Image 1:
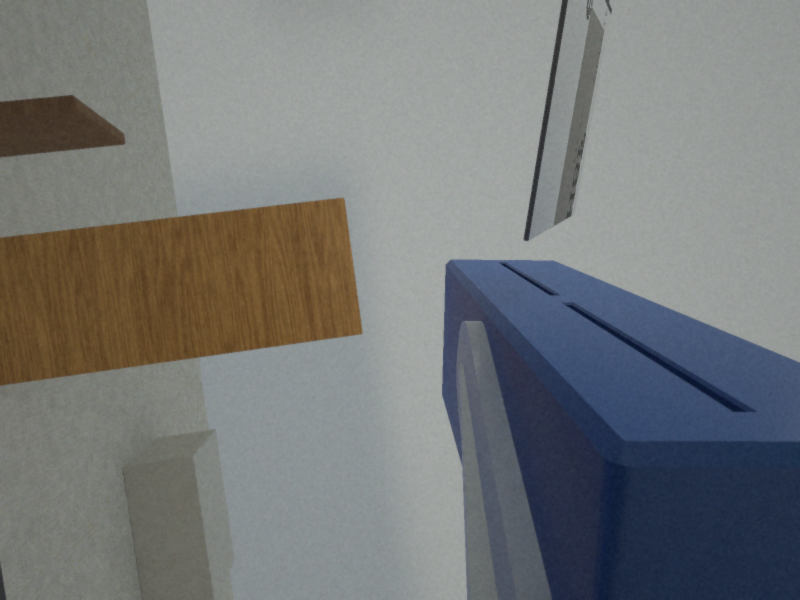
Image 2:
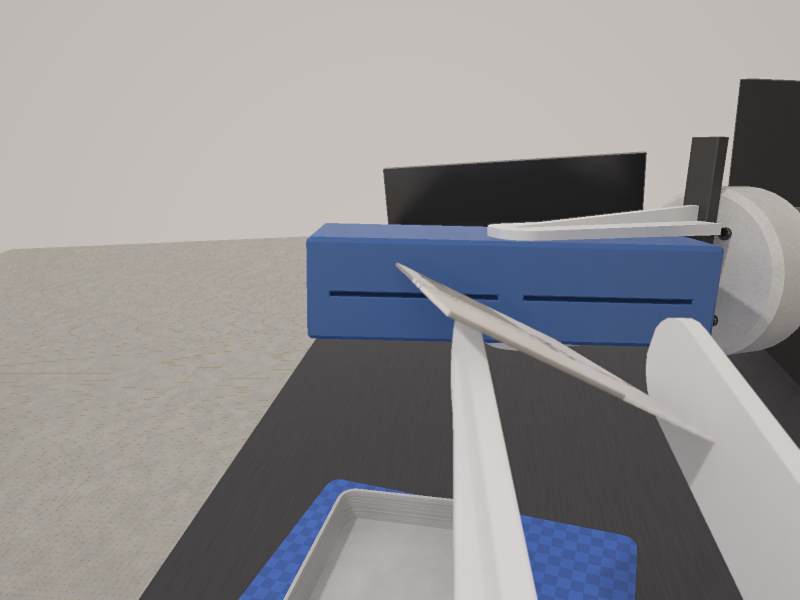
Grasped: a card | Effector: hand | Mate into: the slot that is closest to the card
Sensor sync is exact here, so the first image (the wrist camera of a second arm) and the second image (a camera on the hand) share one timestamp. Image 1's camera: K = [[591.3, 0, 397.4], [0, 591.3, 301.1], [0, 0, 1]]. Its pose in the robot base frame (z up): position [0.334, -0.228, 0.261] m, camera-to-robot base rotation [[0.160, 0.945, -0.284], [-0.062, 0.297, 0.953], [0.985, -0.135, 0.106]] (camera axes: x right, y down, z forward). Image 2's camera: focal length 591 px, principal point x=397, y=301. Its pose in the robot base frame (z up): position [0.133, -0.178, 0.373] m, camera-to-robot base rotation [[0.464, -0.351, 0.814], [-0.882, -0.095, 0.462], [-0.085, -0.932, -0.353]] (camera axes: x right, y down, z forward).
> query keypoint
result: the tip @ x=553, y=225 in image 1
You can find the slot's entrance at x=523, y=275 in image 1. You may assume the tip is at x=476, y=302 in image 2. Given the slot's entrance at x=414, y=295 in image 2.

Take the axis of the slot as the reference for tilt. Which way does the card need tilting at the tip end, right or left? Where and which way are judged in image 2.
Right
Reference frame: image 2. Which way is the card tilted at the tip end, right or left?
Left
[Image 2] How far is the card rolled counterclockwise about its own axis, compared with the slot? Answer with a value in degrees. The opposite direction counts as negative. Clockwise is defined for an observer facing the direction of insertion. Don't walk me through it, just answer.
-25
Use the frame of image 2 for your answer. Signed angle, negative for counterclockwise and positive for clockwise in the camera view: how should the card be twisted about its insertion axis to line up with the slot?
-25°
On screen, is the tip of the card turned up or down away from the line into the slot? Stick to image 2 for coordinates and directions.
down
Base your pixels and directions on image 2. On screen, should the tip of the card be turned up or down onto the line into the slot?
up
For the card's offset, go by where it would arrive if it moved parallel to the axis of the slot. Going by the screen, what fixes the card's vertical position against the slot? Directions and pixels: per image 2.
Bring it lower
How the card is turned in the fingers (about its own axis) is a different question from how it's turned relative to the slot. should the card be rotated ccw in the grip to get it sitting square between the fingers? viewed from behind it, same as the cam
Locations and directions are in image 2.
yes
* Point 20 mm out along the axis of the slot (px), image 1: x=527, y=192
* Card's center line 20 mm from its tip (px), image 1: x=570, y=126
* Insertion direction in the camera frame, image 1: [-0.01, 0.98, 0.18]
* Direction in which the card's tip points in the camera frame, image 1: [-0.10, 0.96, 0.28]
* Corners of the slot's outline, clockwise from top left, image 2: x=332, y=291, x=496, y=295, x=496, y=300, x=332, y=296
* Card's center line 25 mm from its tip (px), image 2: x=497, y=317
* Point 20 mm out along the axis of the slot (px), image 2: x=415, y=311
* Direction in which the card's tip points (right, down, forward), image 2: [-0.10, -0.15, 0.98]
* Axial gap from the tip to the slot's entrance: 13.3 mm
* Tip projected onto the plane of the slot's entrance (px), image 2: x=471, y=292
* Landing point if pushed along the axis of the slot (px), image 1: x=549, y=287
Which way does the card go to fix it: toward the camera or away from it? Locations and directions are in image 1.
Away from the camera, 17.3 mm.
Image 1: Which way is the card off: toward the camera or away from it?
Toward the camera, 17.3 mm.
